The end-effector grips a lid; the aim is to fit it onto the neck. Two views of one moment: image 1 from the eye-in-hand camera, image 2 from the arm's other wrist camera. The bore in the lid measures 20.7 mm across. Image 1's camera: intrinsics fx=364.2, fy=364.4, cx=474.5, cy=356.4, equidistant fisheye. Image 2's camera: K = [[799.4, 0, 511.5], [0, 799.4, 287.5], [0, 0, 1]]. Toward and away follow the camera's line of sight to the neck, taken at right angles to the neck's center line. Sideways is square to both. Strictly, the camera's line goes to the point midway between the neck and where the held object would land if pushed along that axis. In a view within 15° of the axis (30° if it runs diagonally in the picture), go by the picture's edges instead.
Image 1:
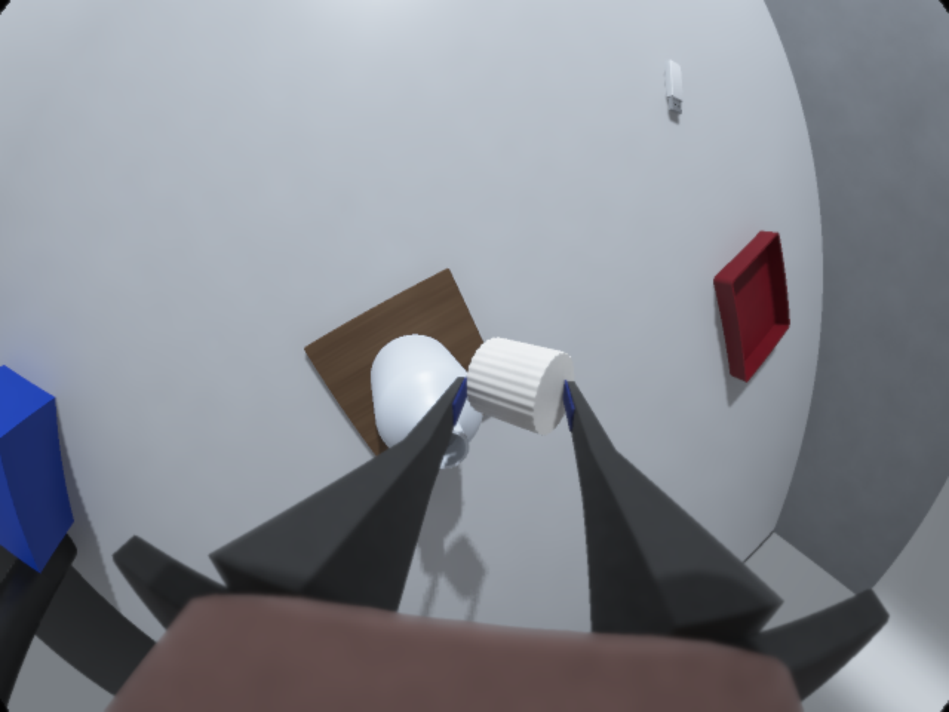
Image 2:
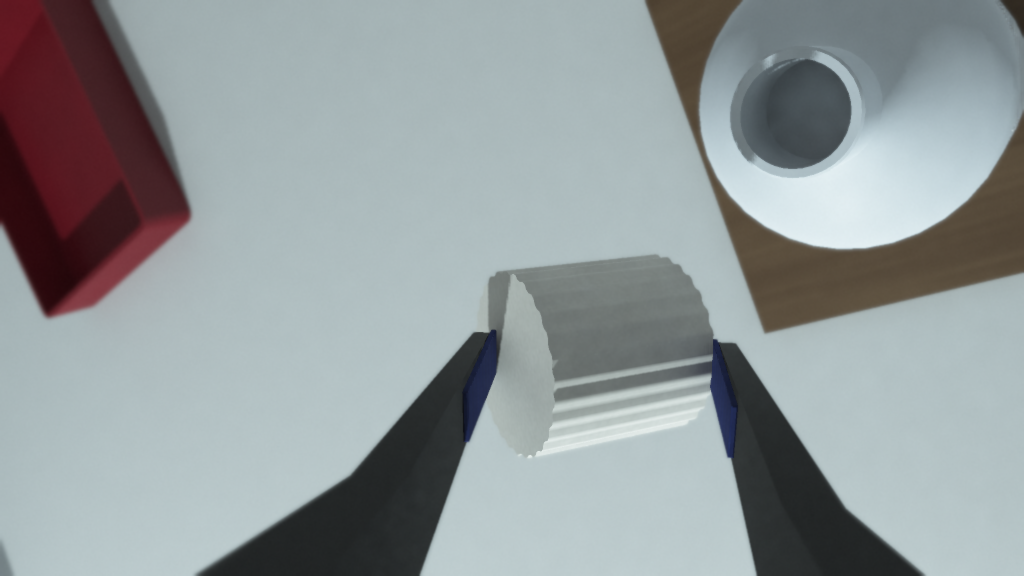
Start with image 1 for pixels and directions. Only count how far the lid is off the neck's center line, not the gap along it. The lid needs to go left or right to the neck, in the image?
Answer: Left
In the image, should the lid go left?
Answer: Yes
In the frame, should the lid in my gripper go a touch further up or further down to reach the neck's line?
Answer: down
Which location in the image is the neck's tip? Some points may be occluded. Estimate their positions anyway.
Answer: (447, 450)
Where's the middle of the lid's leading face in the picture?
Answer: (490, 375)
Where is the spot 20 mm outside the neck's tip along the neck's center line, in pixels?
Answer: (460, 478)
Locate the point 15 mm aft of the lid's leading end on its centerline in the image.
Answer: (527, 386)
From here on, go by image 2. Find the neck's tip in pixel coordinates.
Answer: (793, 114)
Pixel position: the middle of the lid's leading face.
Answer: (660, 340)
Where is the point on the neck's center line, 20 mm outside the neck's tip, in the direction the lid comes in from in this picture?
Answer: (751, 125)
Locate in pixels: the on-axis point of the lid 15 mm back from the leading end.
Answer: (575, 353)
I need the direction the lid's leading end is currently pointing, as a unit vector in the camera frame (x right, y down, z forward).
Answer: [0.91, -0.11, 0.40]
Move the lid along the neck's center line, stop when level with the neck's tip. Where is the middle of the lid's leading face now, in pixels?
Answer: (686, 321)
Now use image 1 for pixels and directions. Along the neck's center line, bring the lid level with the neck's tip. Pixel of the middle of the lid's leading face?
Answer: (480, 365)
